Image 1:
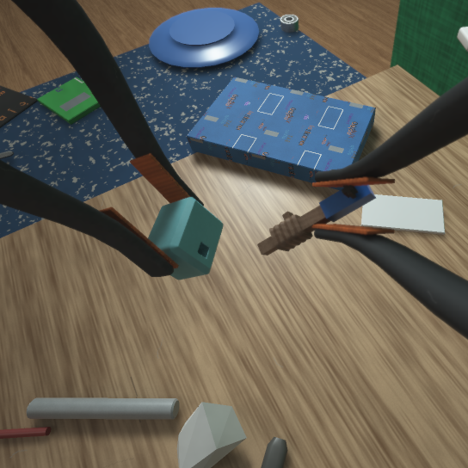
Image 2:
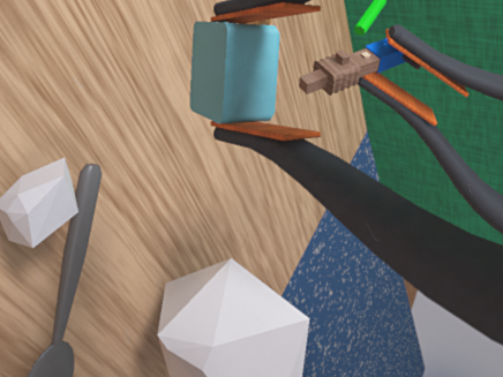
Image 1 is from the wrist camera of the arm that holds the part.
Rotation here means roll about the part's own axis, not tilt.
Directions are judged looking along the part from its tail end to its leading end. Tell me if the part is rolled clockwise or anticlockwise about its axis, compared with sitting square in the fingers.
clockwise
